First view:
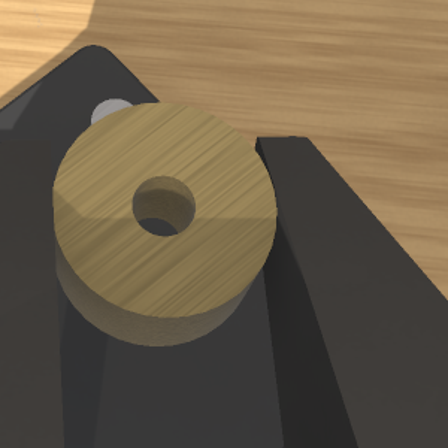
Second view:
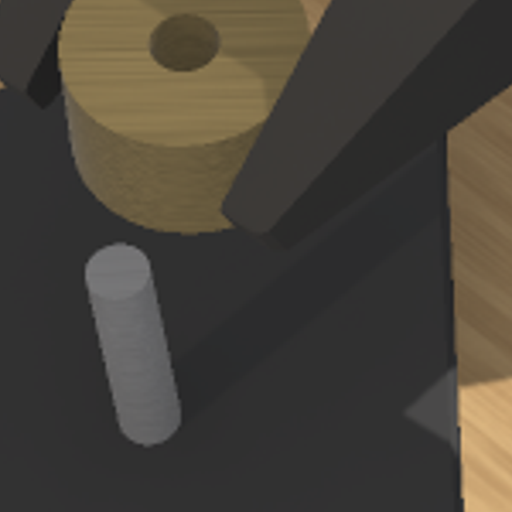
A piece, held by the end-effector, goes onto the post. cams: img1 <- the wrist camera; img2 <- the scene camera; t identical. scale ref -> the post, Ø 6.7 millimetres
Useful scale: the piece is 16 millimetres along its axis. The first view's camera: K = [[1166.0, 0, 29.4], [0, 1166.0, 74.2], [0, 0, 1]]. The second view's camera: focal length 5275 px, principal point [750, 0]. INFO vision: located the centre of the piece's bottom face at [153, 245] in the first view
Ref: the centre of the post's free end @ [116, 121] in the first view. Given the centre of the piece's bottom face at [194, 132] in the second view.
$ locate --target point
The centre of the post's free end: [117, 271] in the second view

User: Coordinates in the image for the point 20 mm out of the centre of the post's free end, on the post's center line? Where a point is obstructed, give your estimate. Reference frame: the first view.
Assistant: [126, 51]
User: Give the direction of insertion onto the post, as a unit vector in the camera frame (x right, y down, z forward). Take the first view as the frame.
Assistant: [0.00, 0.45, 0.89]
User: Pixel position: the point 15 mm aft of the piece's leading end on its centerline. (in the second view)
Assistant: [185, 48]
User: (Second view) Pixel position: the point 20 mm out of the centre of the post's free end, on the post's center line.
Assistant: [94, 165]
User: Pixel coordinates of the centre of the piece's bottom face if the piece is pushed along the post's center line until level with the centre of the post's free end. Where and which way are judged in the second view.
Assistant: [195, 136]
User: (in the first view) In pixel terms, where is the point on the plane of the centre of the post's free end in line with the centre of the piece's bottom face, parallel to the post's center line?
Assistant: [152, 246]
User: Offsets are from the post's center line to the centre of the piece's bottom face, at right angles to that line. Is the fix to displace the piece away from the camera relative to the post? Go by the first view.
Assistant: Yes
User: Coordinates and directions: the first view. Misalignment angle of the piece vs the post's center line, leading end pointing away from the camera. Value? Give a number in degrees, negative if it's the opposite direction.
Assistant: 2
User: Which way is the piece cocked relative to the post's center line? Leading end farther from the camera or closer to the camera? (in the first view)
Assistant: farther
